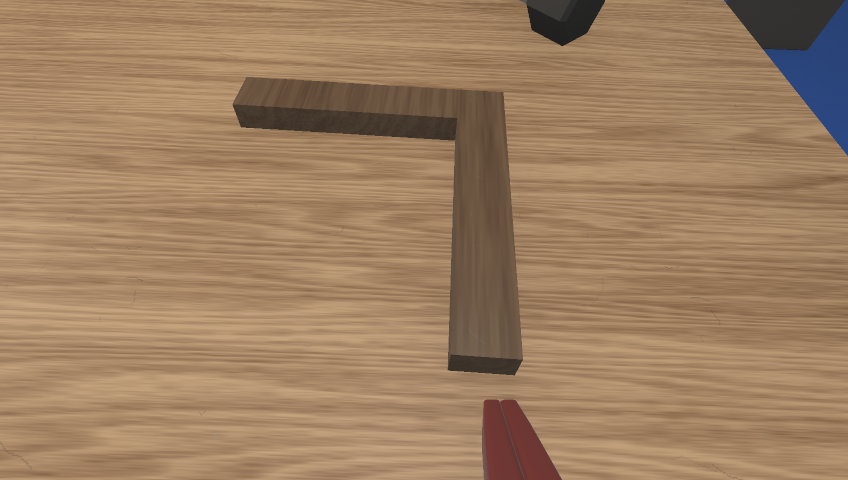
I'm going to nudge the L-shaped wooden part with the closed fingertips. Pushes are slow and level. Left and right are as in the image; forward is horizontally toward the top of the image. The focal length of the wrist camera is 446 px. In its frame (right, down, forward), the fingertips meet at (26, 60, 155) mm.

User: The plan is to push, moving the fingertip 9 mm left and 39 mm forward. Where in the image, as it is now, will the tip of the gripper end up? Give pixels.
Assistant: (466, 312)

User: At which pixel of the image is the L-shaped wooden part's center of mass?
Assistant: (418, 158)

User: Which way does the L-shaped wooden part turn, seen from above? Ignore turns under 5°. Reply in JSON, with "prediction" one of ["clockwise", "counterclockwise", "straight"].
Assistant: {"prediction": "straight"}
